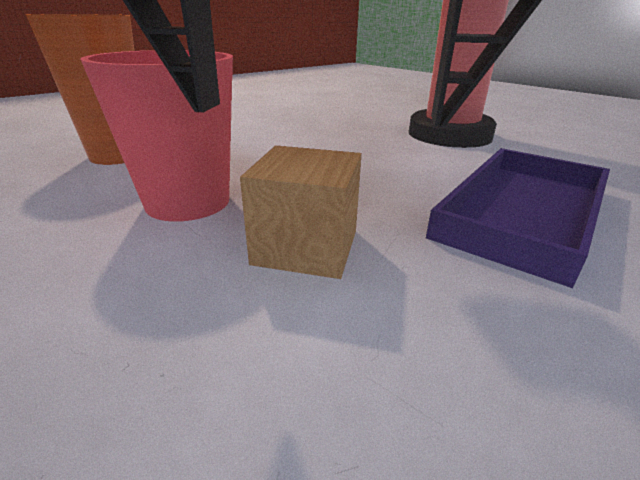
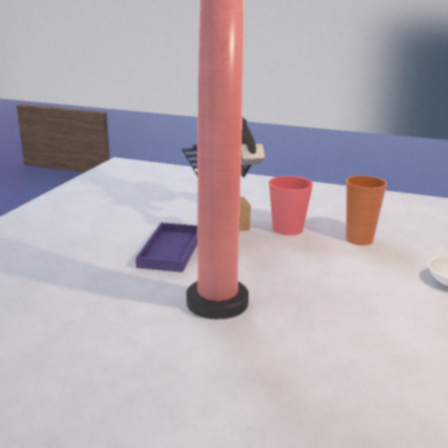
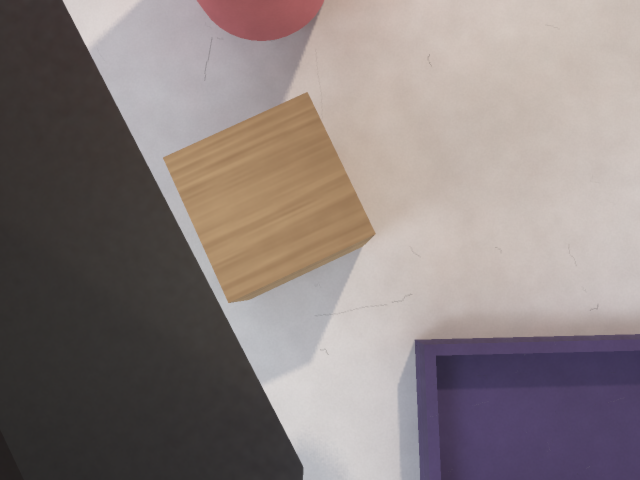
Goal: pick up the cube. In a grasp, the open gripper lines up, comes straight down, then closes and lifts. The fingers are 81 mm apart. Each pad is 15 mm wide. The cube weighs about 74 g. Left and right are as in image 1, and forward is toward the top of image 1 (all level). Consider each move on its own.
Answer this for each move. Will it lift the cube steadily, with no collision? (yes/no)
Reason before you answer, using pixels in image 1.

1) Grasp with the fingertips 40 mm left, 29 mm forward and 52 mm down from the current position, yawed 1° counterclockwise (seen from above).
Open fingertips: (161, 201) and (317, 214)
Their height above the table: 31 mm
Way in: a finger hits the cube at (322, 186).
Answer: no

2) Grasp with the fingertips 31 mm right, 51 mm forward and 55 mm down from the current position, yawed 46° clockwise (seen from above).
Open fingertips: (330, 172) and (427, 225)
Their height above the table: 29 mm
Way in: clear.
The fingers overlap it by 21 mm from their tips.
They meet a corner or a slope.
That's too steep for friction to hold.
Answer: no

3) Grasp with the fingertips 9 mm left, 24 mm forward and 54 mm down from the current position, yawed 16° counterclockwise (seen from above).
Open fingertips: (214, 218) and (379, 212)
Their height above the table: 30 mm
Way in: clear.
The fingers overlap it by 20 mm from their tips.
Width at the pads: 54 mm
Once gripped, the pads press on it about 10° from head-on.
Weight: about 74 g
Center of mass: (306, 208), 19 mm horizontally from the middle of where it's gripped
The pads can hold that.
Answer: yes

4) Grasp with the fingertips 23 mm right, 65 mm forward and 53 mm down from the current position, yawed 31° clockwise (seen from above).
Open fingertips: (306, 165) and (418, 202)
Their height above the table: 31 mm
Way in: clear.
The fingers overlap it by 19 mm from their tips.
They meet a corner or a slope.
That's too steep for friction to hold.
Answer: no

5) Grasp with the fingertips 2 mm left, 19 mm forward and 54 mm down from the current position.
Open fingertips: (231, 212) and (397, 229)
Their height above the table: 30 mm
Way in: clear.
The fingers overlap it by 20 mm from their tips.
Width at the pads: 49 mm
Once gripped, the pads press on it head-on.
Weight: about 74 g
Center of mass: (306, 208), 22 mm horizontally from the middle of where it's gripped
The pads can hold that.
Answer: yes
